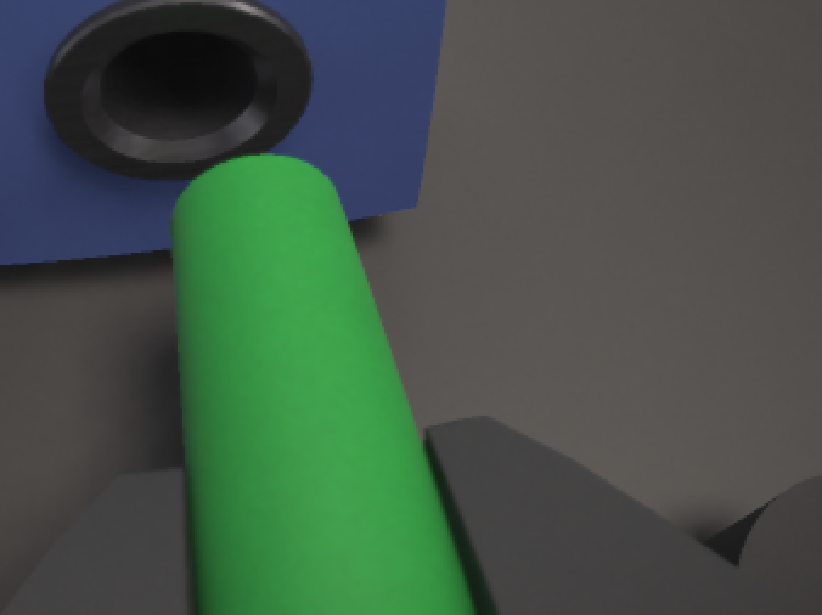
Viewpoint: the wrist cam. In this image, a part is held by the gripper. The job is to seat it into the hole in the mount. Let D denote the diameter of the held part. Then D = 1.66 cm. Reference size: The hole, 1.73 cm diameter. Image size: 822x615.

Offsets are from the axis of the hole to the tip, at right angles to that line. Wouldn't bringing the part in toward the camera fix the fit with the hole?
Yes
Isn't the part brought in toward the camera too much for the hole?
No
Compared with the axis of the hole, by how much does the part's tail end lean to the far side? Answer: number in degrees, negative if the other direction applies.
-16
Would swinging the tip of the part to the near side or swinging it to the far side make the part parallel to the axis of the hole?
Near side
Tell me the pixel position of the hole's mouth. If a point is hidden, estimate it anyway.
x=180, y=102
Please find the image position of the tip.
x=253, y=210
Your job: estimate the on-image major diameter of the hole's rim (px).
162 px
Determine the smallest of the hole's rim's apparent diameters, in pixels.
108 px
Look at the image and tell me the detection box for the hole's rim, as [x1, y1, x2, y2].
[99, 44, 260, 152]
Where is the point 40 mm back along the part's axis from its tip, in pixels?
x=324, y=577
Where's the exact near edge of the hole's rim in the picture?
x=169, y=45
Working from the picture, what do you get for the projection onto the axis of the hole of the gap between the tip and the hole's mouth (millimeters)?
12.9 mm
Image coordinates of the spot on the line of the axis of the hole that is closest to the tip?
x=191, y=199
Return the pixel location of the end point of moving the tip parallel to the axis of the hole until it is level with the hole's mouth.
x=236, y=114
